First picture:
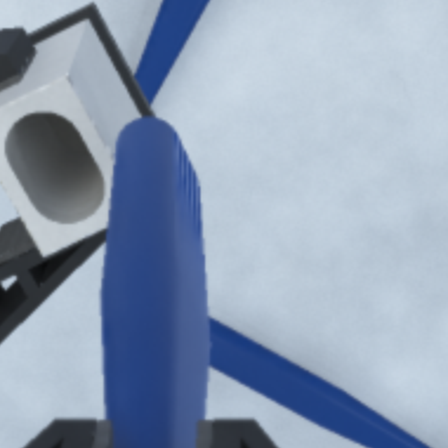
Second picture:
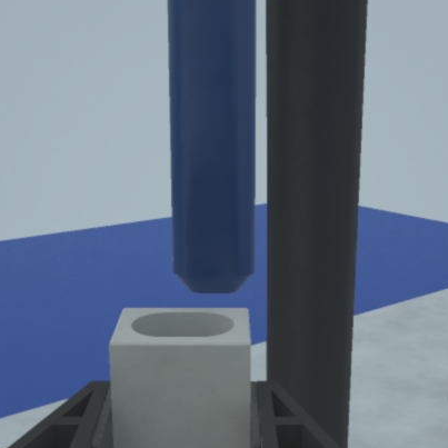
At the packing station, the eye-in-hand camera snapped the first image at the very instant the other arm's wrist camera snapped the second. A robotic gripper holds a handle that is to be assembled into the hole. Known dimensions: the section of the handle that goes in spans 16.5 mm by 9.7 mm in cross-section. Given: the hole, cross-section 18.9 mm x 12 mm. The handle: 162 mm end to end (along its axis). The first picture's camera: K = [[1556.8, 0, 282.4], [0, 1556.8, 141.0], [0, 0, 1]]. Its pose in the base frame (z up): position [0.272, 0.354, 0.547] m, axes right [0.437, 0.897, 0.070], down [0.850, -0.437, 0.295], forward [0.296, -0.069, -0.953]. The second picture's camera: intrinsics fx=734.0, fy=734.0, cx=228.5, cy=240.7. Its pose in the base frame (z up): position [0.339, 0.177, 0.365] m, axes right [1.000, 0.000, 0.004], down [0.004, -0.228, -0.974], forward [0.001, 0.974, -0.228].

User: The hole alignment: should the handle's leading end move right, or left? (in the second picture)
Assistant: Left
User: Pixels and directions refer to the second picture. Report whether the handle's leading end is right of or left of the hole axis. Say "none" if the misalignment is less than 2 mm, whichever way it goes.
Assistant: Right
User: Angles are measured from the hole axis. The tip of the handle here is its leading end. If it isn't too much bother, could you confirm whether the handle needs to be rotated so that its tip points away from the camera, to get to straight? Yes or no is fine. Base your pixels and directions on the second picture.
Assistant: Yes
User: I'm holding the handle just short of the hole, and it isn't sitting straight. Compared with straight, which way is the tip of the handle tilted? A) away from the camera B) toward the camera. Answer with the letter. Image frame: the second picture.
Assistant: B
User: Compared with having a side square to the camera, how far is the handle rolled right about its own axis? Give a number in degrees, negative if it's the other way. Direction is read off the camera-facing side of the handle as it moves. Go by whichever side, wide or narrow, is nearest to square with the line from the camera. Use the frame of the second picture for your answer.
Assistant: -4
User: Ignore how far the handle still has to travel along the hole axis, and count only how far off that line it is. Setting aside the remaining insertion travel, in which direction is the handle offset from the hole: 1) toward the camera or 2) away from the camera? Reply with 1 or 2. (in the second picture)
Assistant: 2
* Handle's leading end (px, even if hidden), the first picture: (158, 159)
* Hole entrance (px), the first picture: (55, 168)
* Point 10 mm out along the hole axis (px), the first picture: (48, 190)
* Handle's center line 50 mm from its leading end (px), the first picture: (156, 283)
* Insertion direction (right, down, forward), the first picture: [-0.03, -0.31, 0.95]
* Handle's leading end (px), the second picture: (213, 289)
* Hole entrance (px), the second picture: (182, 324)
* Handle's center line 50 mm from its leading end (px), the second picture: (212, 32)
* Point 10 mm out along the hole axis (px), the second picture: (182, 272)
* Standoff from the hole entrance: 1.6 mm
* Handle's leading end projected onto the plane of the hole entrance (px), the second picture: (213, 296)
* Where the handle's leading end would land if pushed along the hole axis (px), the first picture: (158, 156)
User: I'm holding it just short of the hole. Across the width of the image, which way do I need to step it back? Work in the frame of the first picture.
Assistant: To the left.
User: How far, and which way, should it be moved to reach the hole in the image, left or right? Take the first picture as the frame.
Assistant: 14.9 mm left
